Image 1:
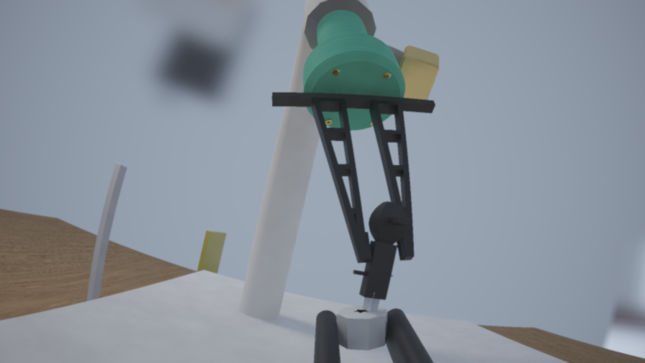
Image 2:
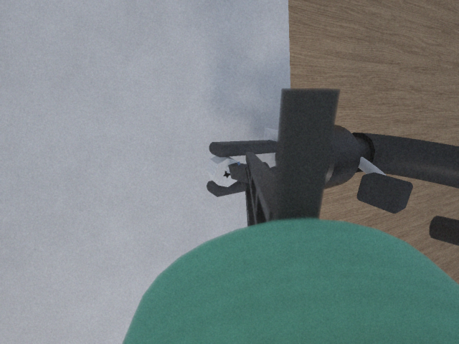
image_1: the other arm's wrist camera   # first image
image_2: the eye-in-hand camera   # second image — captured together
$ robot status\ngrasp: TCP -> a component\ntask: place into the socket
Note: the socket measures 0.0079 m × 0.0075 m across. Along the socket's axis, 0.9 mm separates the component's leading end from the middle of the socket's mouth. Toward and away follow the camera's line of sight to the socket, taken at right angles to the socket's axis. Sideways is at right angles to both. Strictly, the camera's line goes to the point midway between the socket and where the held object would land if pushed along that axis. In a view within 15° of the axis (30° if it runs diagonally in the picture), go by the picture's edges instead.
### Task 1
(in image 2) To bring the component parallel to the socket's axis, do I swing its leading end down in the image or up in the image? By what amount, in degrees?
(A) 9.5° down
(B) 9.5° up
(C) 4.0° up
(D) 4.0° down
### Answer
B
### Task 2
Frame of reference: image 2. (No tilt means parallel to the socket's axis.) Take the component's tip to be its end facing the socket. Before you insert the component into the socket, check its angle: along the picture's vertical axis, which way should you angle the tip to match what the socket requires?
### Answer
Up
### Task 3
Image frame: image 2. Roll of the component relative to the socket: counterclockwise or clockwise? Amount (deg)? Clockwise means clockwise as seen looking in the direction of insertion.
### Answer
Can't tell exactly from this view: somewhere between 2.0° clockwise and 28.0° counterclockwise. I'd look again from closer, or from another side.
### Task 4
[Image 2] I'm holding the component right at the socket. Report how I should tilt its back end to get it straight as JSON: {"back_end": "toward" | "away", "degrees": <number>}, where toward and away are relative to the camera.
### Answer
{"back_end": "away", "degrees": 9.2}
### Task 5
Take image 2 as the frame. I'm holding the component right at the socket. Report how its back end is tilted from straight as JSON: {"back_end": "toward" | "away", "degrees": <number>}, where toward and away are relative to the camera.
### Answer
{"back_end": "toward", "degrees": 9.2}
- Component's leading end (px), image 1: (369, 309)
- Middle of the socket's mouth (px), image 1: (361, 310)
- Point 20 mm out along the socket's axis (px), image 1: (361, 271)
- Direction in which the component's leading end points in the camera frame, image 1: [-0.21, 0.96, -0.18]
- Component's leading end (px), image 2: (230, 169)
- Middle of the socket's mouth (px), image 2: (227, 174)
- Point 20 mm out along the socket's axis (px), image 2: (239, 182)
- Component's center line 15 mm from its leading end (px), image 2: (238, 171)
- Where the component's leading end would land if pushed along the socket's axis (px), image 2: (229, 169)
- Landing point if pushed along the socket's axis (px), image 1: (369, 311)
